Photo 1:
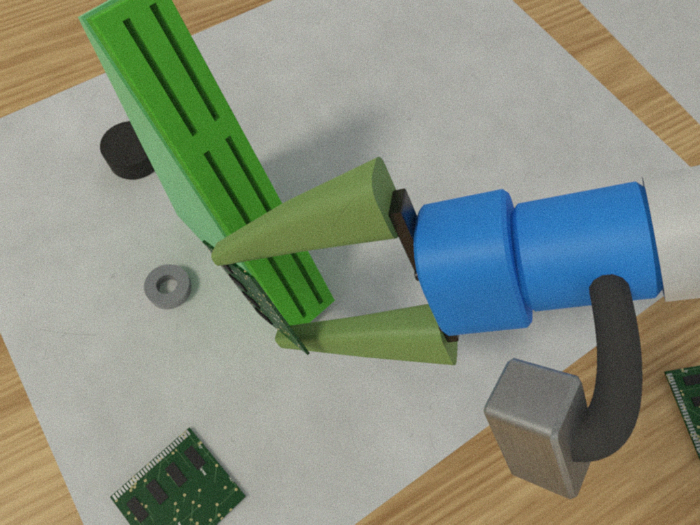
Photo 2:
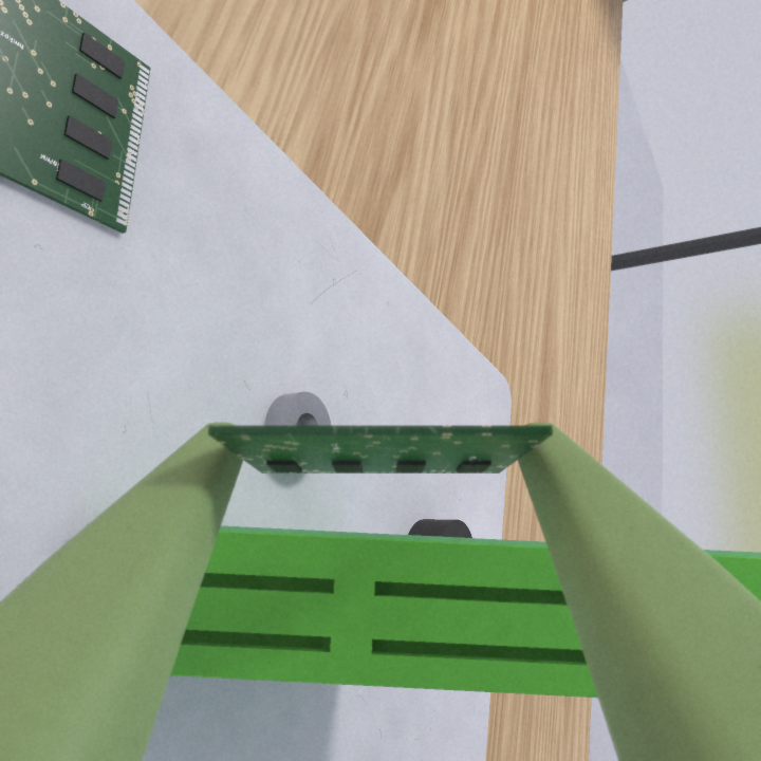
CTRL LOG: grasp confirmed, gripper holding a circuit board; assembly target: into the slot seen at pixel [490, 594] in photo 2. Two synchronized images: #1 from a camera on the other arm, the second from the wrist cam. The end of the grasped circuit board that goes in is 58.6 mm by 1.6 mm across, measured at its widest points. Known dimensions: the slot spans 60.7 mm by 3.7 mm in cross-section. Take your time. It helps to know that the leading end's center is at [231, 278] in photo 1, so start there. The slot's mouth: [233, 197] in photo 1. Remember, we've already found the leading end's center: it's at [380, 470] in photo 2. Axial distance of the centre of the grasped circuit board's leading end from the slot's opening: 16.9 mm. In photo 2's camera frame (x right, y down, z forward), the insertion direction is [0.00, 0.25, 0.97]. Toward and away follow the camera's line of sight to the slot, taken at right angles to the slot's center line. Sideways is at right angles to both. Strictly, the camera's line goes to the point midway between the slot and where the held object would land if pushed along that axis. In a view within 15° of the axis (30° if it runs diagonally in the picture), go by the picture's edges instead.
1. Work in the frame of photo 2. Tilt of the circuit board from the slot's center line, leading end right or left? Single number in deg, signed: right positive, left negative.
0

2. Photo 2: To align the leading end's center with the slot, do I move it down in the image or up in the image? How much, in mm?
down, 30.2 mm

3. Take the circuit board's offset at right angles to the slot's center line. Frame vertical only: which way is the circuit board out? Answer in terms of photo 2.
Toward the top

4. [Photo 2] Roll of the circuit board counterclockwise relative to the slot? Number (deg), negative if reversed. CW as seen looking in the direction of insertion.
3

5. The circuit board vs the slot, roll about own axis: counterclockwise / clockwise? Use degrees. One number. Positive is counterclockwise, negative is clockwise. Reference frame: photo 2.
3

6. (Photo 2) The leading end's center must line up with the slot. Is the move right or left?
right

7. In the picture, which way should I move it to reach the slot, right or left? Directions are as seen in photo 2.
right
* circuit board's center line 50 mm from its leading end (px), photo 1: [277, 314]
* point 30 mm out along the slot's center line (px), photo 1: [259, 211]
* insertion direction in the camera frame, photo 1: [-0.59, -0.33, 0.73]
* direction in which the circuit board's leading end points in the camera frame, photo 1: [-0.59, -0.33, 0.73]
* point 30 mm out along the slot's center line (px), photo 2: [511, 601]
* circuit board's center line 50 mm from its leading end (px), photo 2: [380, 435]
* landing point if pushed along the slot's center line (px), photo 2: [380, 478]
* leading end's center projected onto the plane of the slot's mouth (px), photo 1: [218, 267]
